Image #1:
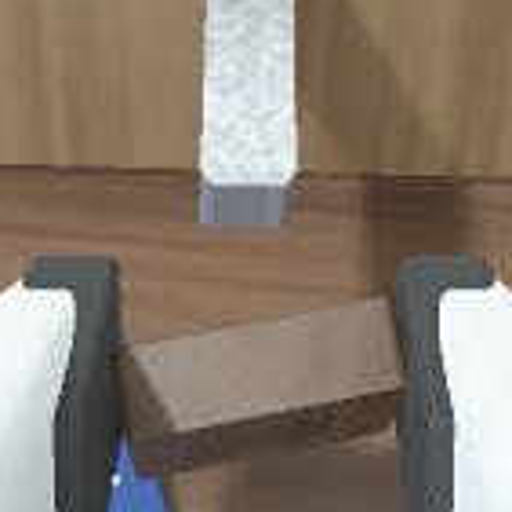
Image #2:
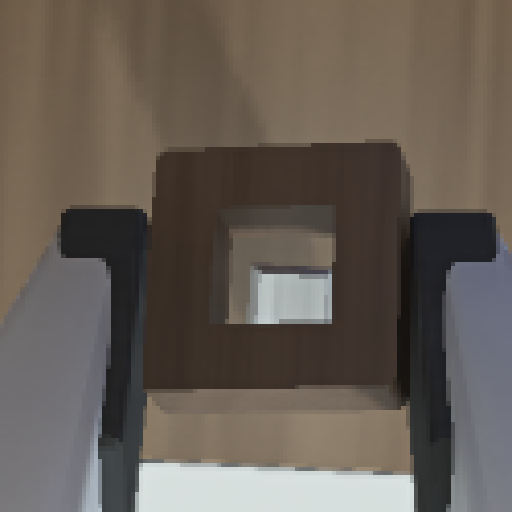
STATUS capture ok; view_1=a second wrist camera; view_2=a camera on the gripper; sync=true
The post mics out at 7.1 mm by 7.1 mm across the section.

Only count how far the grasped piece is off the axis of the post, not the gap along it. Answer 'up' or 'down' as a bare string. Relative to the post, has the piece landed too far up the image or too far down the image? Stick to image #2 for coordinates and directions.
up
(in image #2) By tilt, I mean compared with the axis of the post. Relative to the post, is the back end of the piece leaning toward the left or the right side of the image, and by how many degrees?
Toward the left side, 11.2 degrees
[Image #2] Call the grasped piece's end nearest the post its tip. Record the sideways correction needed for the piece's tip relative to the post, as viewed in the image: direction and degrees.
Left, 11.2°
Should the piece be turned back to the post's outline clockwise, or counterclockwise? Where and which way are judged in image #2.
clockwise
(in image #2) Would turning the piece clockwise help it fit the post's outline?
Yes.
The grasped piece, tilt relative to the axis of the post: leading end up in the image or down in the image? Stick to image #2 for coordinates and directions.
Down
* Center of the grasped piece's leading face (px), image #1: (249, 349)
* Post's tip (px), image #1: (246, 206)
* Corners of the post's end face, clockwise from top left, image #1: (210, 183), (284, 185), (281, 227), (209, 225)
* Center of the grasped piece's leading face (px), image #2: (288, 292)
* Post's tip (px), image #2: (290, 308)
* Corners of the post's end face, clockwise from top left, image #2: (259, 273), (325, 276), (321, 343), (255, 339)
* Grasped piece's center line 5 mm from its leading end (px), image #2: (275, 270)
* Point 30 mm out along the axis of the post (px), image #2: (292, 308)
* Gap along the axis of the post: 11.8 mm
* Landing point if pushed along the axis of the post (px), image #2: (287, 293)
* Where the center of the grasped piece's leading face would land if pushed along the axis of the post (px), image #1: (250, 215)
